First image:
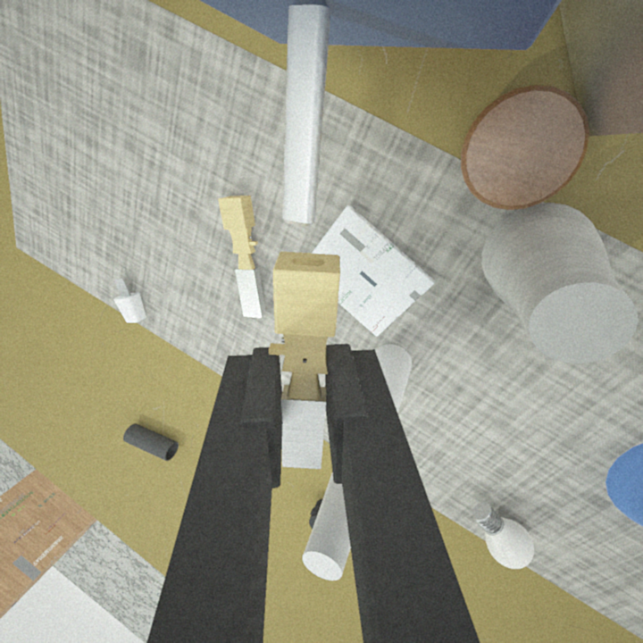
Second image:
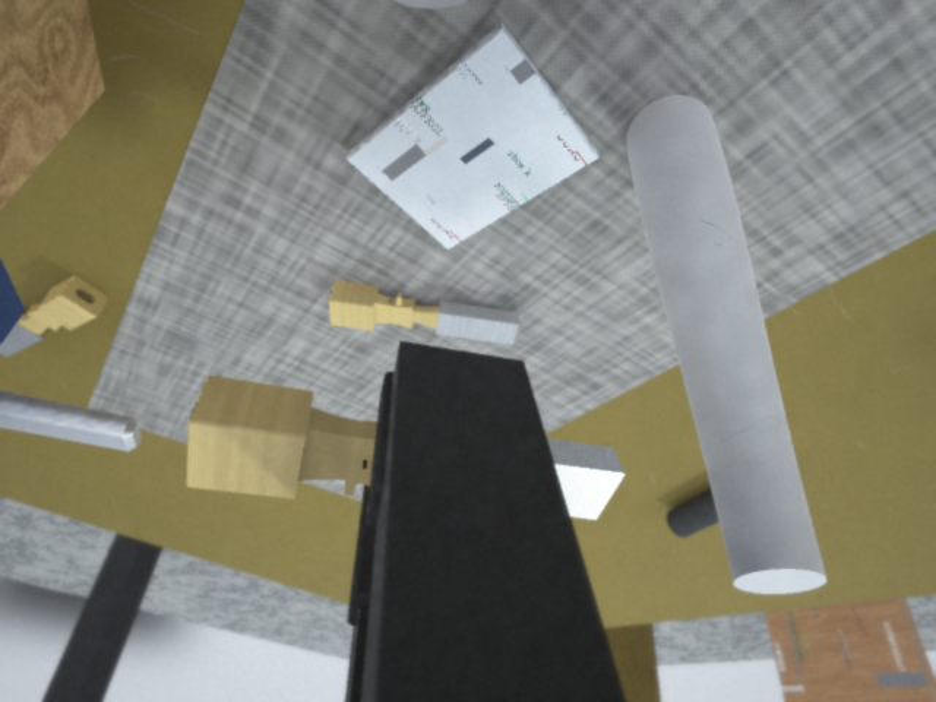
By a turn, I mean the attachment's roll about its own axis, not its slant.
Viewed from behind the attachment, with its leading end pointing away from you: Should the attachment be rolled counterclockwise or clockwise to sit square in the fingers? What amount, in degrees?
clockwise, 6°
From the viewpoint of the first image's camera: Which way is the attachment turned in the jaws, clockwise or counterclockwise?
clockwise
